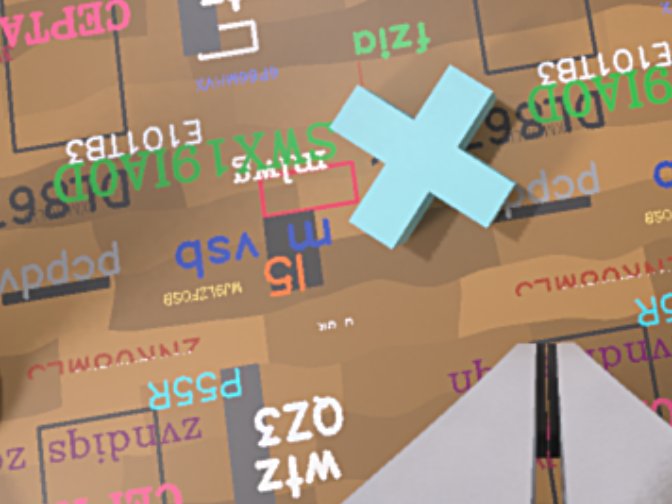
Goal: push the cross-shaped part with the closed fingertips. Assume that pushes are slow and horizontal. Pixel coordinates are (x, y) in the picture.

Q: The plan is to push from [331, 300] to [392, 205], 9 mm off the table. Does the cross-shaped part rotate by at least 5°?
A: No
